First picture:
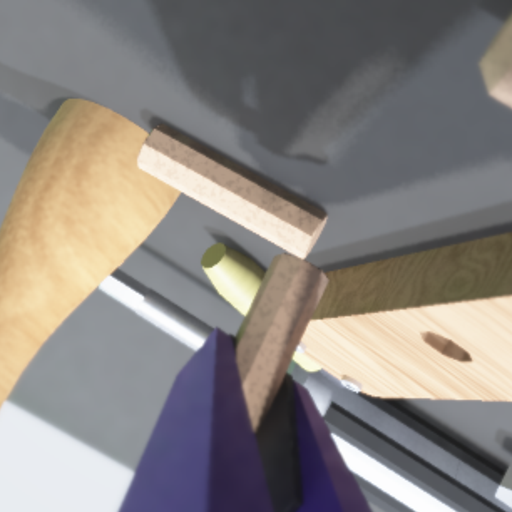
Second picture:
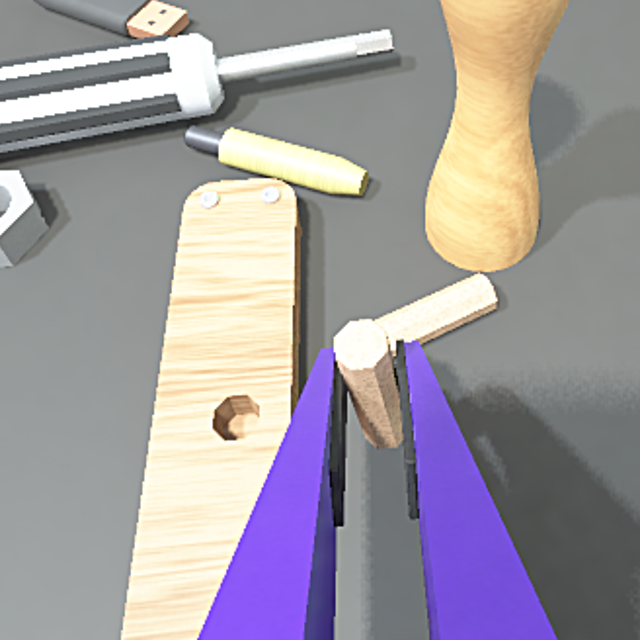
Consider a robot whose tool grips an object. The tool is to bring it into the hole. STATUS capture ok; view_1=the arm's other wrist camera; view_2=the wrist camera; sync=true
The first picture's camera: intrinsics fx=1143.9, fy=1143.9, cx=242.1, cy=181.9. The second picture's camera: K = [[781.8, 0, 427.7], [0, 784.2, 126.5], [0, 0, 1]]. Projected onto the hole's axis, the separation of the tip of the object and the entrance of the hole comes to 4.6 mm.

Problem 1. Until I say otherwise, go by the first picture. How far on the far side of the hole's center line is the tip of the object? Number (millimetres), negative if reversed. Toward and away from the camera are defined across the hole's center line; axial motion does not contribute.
-15.1
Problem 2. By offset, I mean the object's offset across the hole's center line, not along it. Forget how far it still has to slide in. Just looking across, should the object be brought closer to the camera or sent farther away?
farther away
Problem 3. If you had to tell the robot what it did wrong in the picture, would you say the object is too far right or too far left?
I'd say it's too far left.
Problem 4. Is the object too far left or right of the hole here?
left
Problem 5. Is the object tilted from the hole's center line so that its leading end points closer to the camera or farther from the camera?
closer
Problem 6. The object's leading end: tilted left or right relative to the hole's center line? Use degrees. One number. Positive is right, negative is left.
-5
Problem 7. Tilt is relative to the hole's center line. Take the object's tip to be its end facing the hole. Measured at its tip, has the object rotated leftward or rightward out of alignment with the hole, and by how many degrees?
Leftward, 5°
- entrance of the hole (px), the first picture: [446, 347]
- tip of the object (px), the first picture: [302, 266]
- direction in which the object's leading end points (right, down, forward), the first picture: [0.43, -0.85, 0.30]
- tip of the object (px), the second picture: [386, 426]
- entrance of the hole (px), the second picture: [236, 417]
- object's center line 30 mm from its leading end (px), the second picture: [361, 345]
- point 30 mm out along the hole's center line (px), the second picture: [201, 336]
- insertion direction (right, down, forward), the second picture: [-0.01, 0.68, 0.73]
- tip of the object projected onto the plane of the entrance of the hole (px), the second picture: [387, 437]
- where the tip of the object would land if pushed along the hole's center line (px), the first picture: [318, 238]
